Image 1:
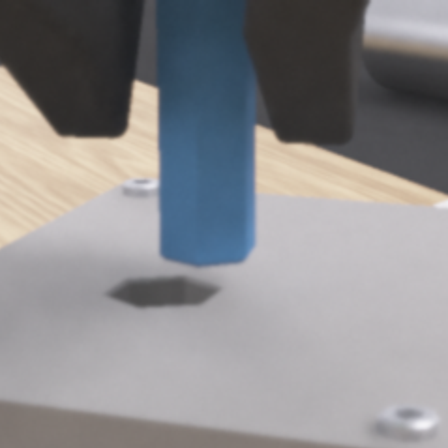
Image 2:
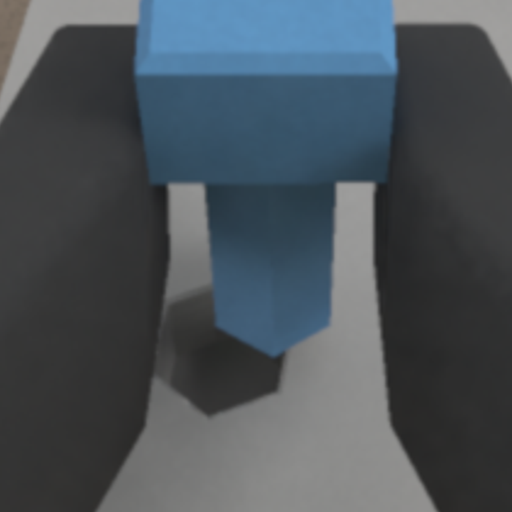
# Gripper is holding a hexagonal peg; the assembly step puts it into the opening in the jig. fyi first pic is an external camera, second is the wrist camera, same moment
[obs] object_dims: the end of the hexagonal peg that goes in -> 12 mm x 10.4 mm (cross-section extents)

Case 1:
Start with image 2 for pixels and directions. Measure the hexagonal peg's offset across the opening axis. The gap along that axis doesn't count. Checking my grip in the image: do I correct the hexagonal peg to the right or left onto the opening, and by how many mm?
Left, 5 mm
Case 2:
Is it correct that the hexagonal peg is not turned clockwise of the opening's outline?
Yes
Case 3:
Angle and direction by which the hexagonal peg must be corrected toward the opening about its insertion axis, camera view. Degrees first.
9.6° clockwise
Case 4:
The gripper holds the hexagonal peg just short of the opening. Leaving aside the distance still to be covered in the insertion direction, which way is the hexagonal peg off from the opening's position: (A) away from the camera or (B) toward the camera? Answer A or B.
A
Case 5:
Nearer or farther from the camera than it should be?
farther
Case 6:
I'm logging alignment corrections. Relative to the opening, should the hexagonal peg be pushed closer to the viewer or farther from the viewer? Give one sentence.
It should be pushed closer to the viewer.
